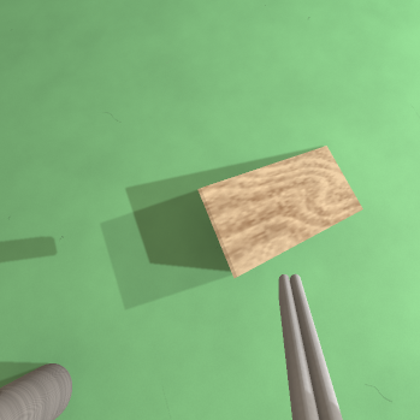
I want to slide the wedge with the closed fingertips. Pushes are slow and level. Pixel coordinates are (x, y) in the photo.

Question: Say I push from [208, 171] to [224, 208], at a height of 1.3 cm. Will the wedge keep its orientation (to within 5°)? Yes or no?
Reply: No
